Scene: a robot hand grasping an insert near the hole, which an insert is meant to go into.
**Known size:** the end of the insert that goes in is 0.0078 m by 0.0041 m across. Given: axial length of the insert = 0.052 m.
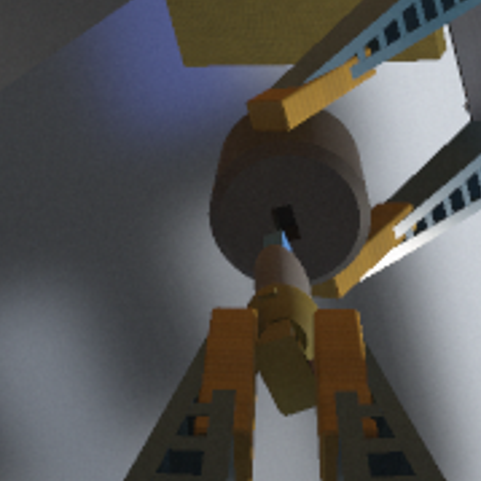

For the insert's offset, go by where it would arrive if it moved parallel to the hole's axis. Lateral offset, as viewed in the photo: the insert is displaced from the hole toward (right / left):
Left
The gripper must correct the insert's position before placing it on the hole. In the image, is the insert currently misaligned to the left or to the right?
To the left
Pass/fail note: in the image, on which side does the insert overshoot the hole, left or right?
Left
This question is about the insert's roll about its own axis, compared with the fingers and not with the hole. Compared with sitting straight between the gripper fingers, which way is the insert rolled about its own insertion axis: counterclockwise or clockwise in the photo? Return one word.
counterclockwise
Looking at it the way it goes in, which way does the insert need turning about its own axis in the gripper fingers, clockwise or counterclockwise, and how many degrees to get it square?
22° clockwise
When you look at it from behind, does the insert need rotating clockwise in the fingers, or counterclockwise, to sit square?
clockwise
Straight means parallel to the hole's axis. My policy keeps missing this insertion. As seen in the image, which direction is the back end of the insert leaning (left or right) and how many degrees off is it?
Right, 2 degrees
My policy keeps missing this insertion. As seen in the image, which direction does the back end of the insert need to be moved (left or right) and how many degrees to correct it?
Left, 2 degrees
